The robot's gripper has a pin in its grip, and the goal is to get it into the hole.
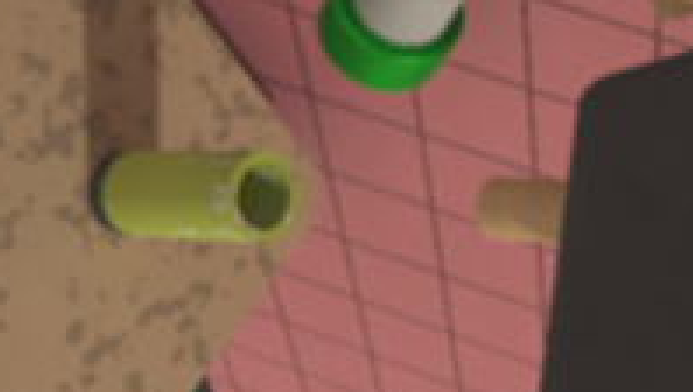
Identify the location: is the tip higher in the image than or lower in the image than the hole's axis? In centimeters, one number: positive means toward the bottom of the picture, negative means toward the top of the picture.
0.0
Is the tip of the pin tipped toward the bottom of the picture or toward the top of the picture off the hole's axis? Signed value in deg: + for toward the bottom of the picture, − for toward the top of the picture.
-2
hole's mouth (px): x=264, y=196
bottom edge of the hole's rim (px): x=262, y=231
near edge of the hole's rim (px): x=236, y=195
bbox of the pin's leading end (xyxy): [475, 180, 507, 232]
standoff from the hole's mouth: 3.6 cm
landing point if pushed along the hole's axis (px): x=260, y=198
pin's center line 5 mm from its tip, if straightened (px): x=527, y=207
